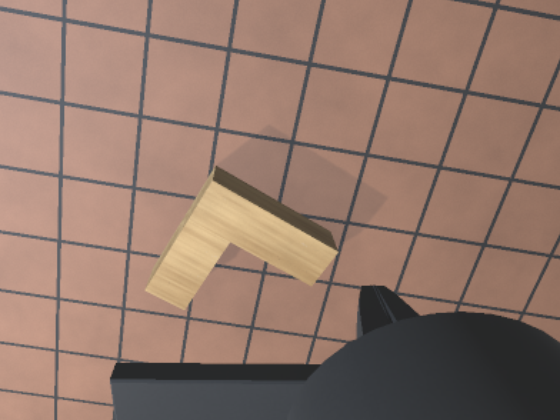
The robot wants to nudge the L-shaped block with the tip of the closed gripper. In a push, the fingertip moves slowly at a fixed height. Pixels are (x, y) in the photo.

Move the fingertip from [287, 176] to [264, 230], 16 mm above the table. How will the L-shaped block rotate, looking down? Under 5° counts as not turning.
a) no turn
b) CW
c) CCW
b
